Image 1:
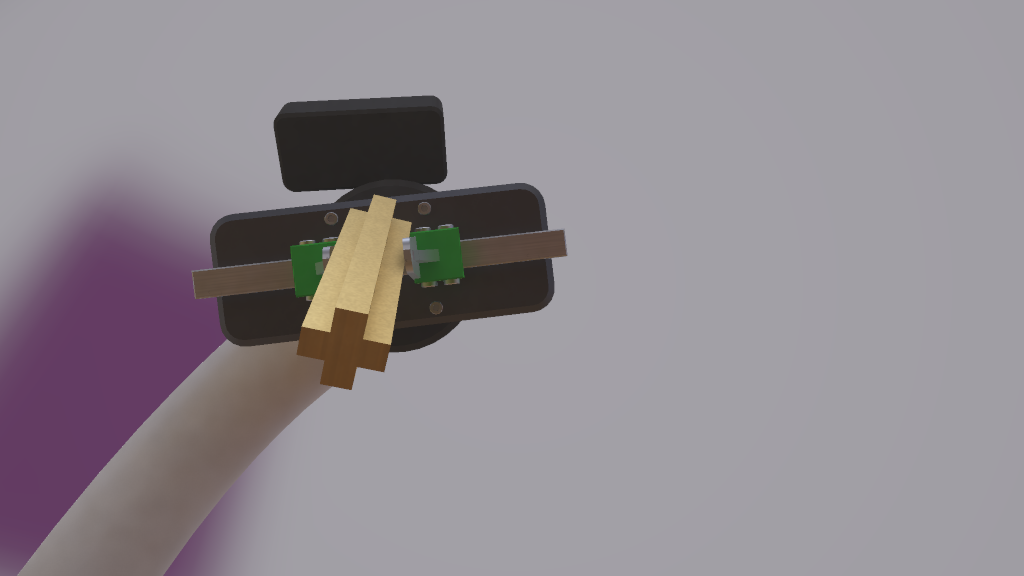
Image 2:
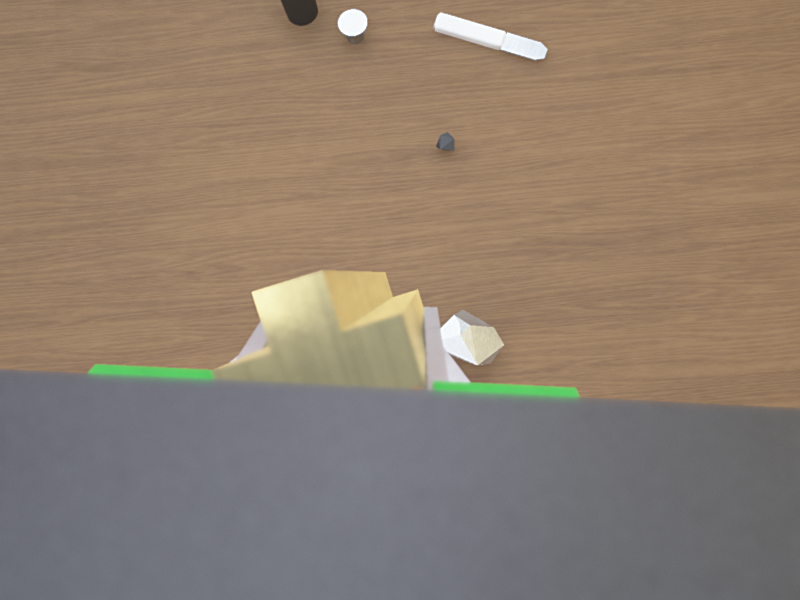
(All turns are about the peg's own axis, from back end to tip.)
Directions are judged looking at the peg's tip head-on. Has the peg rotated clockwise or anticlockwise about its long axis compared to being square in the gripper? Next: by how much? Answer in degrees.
Clockwise, 19.9°

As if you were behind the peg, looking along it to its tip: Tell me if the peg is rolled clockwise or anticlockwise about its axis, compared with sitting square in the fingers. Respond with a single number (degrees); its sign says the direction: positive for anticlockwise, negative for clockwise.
19.9

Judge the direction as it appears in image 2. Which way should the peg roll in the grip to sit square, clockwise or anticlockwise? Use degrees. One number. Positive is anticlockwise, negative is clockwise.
-19.9

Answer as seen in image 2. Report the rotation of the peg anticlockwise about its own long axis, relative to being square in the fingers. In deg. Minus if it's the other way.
19.9

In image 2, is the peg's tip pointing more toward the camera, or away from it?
Away
